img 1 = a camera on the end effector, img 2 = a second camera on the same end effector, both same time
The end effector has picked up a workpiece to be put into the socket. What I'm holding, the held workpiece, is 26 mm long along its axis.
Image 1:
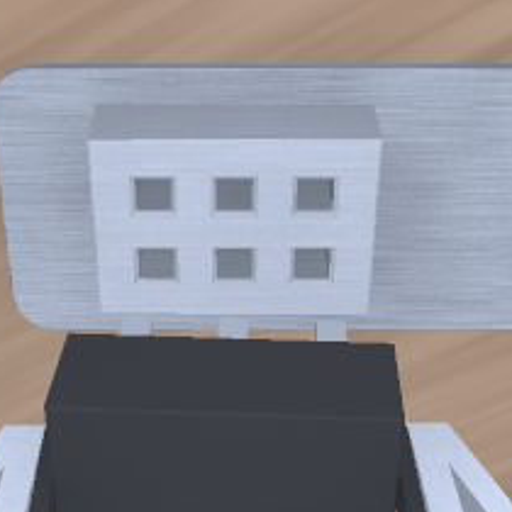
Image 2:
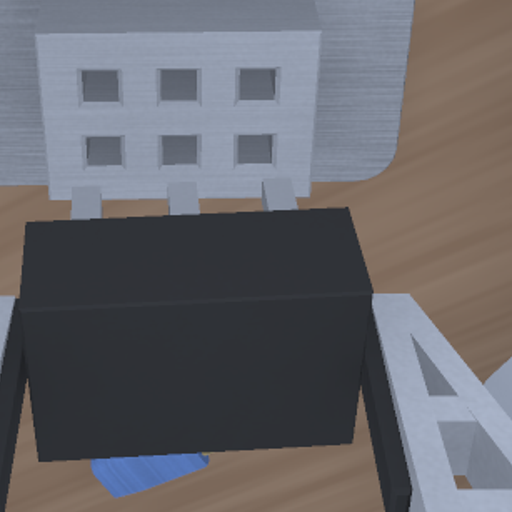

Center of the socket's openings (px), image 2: (179,121)
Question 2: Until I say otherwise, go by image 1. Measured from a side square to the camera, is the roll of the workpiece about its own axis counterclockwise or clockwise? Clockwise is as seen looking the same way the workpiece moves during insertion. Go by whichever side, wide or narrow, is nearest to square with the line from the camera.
Counterclockwise
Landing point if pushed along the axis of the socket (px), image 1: (233,246)
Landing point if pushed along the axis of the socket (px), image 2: (179,107)
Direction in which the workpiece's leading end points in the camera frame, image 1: [0.06, -0.48, 0.88]
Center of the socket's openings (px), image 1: (234,232)
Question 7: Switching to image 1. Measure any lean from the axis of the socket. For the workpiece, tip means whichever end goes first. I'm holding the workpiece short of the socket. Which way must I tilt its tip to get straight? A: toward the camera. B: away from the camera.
A
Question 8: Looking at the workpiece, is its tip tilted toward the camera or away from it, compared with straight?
away
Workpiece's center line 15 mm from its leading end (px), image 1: (228,443)
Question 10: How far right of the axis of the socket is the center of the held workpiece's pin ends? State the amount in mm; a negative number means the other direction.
-0.1
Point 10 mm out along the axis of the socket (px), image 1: (234,268)
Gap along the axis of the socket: 30.1 mm
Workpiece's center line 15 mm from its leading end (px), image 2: (190,312)
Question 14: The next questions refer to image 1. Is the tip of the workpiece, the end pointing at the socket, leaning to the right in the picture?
Yes
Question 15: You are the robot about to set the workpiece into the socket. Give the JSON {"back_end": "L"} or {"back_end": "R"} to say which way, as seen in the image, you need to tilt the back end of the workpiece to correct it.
{"back_end": "R"}
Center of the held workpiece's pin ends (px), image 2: (182,228)
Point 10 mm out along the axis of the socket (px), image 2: (179,157)
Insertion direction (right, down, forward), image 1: [0.01, -0.52, 0.86]
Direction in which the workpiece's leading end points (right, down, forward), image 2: [-0.07, -0.57, 0.82]
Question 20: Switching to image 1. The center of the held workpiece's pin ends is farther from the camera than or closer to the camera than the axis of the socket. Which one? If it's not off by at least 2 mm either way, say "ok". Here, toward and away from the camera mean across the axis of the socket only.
Farther
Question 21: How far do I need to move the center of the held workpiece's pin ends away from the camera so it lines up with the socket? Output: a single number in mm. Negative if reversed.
-2.5
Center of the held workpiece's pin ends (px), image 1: (234,368)
